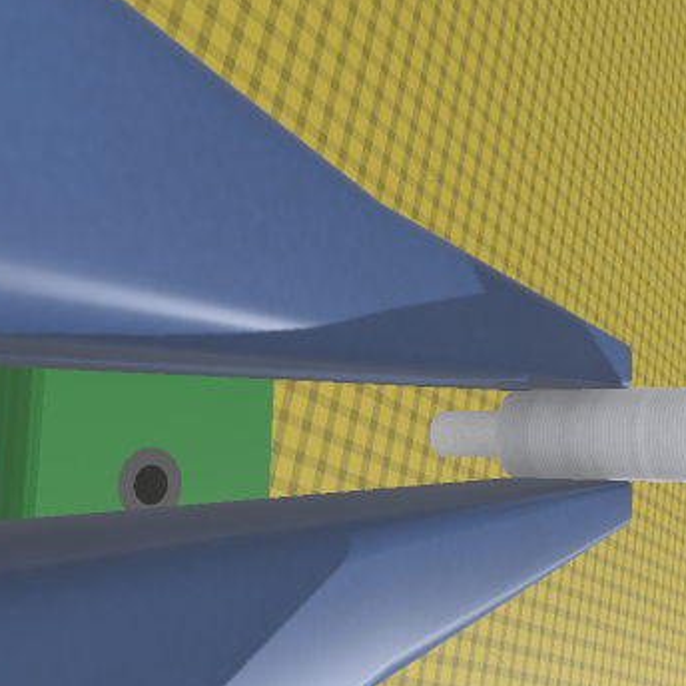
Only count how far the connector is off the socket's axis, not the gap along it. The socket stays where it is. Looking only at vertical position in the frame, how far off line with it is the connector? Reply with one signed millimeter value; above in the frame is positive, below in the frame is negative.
+7 mm
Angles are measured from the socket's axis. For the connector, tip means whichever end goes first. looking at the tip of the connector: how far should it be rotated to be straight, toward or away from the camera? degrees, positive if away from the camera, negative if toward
+2°
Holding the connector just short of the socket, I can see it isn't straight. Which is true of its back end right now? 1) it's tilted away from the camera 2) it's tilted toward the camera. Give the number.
1
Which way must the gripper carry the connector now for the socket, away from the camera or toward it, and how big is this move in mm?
Away from the camera, 7 mm.
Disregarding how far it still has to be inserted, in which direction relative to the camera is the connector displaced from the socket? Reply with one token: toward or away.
toward
